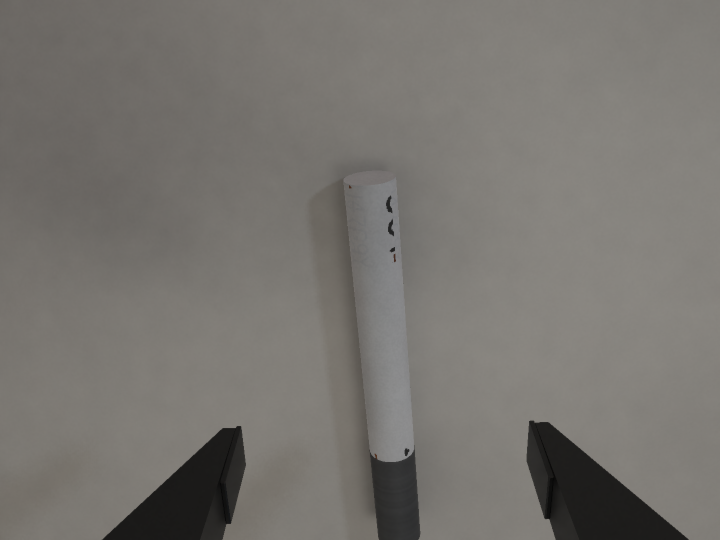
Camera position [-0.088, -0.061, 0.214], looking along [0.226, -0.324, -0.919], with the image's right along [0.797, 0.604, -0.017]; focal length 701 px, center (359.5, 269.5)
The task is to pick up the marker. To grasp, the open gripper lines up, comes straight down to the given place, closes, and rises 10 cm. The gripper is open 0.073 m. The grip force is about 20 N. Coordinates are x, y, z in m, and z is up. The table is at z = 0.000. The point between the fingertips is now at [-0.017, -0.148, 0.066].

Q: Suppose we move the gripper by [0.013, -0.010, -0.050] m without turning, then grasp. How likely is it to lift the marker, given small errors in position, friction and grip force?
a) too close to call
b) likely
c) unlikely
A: c
